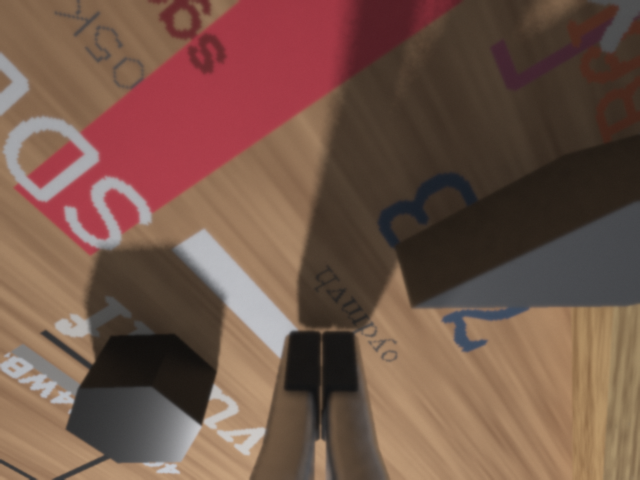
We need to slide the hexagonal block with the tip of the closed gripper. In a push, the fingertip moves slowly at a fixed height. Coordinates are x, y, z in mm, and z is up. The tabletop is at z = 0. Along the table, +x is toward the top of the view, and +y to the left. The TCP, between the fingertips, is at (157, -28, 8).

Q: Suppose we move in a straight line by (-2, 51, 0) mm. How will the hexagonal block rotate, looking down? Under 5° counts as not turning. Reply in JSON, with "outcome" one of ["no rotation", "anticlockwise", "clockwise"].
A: {"outcome": "anticlockwise"}

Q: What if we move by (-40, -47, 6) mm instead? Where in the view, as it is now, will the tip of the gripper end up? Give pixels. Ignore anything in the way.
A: (479, 470)
